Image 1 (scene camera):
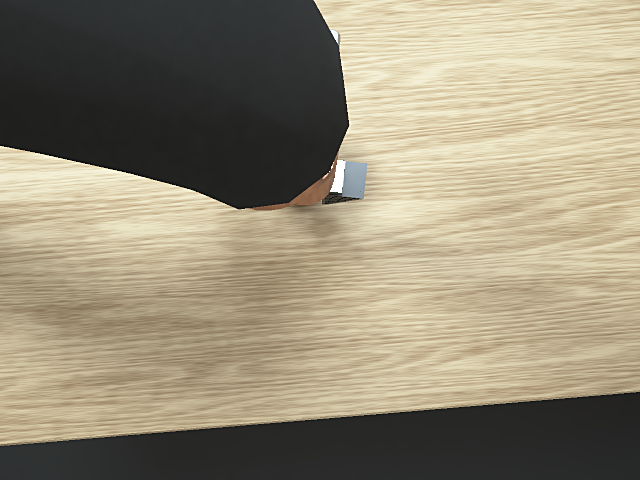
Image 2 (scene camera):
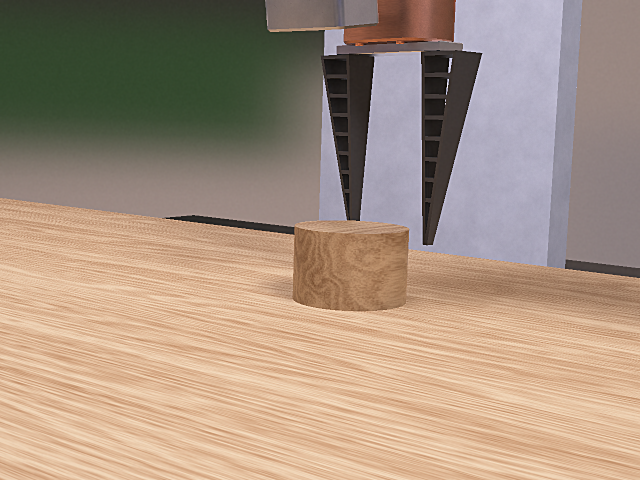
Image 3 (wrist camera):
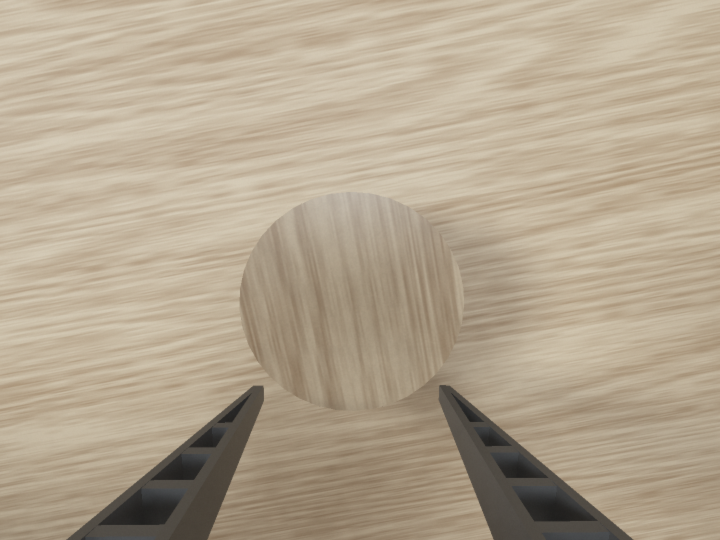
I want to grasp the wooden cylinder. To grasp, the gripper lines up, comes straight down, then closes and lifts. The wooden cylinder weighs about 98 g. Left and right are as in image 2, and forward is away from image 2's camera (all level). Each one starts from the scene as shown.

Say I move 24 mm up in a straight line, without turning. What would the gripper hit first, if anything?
Nothing

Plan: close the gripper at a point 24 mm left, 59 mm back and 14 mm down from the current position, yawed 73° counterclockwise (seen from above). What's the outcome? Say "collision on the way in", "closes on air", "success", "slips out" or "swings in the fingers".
collision on the way in

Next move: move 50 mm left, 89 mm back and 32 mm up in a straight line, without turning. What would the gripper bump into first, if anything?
The wooden cylinder

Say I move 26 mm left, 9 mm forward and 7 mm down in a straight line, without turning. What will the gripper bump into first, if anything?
The wooden cylinder

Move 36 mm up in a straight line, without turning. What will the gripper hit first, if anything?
Nothing

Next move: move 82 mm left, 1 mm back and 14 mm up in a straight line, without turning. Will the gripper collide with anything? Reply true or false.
true
